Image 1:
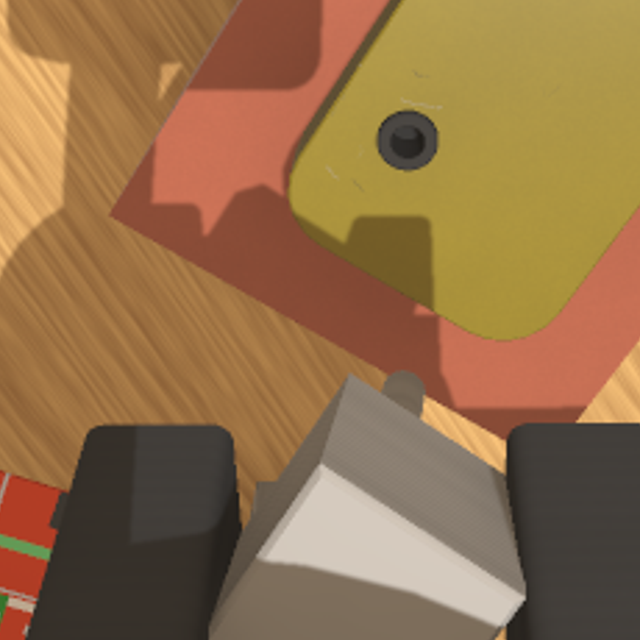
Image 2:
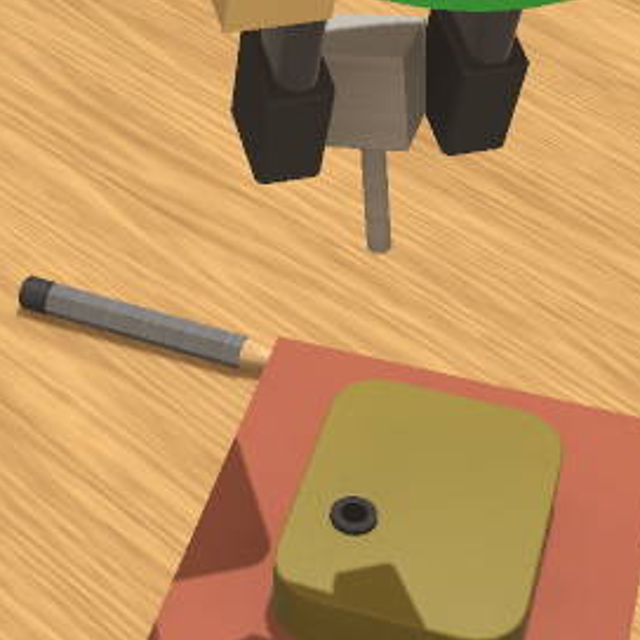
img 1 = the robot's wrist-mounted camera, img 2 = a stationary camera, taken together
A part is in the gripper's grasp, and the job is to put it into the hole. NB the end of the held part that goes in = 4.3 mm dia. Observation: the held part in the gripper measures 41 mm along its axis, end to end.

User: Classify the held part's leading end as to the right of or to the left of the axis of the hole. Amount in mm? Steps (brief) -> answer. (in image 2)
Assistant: Tip at (379, 249), hole at (354, 512)
Gap along the axis ≈ 69.0 mm
Pushed straight in, it lands at (353, 518)
Its miss has a component of 0.6 px to the left
Scale that way ≈ 5.05 px/mm
Offset = 0.6 / 5.05 = 0.1 mm
=> left, 0.1 mm
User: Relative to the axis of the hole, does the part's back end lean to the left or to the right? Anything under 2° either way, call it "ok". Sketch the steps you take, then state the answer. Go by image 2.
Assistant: Tip at (379, 249)
30 mm back along its center line: (369, 95)
If it were straight, that would be at (393, 106)
The difference has a component of 24.7 px to the left
At about 6.12 px/mm, that's 24.7 / 6.12 = 4.0 mm
Its back end leans asin(4.0 / 30) = 8° that way, so its tip points to the right
=> left
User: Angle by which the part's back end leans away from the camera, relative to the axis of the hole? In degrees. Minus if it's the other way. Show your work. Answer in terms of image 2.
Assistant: If it were straight, the part would be seen about 51° from end-on
It's seen about 58° from end-on
Its back end leans 58 - 51 = 7° further from the camera, so its tip points nearer to the camera
=> 7
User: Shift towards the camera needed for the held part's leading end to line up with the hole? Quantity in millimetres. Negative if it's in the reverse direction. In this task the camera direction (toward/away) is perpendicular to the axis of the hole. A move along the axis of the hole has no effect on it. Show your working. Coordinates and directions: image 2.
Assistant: Image 2: tip at (379, 249), hole at (354, 512)
Image 1: tip at (404, 389), hole at (407, 142)
Let g be the gap along the axis, d the offset away from image 2's camera, and s the offset to the right in image 2
s ≈ -0.1 mm
In image 2 it looks 45.4 mm out along the axis: 0.68 g + 0.74 d = 45.4
In image 1 it looks 24.4 mm out along the axis: 0.33 g - 0.86 d + 0.38 s = 24.4
Solving: g = 68.9 mm, d = -2.0 mm
=> -2.0
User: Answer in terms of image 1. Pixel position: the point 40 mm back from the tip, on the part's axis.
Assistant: (357, 620)
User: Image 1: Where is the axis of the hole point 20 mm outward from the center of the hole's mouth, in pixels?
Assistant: (408, 191)
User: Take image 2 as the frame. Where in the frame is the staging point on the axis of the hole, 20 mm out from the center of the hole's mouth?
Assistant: (361, 441)
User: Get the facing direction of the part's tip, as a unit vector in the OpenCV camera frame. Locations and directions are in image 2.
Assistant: [0.11, 0.84, 0.53]
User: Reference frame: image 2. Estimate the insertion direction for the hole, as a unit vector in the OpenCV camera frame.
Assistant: [-0.01, 0.77, 0.64]
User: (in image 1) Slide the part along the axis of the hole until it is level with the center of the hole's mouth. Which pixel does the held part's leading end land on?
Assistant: (402, 151)
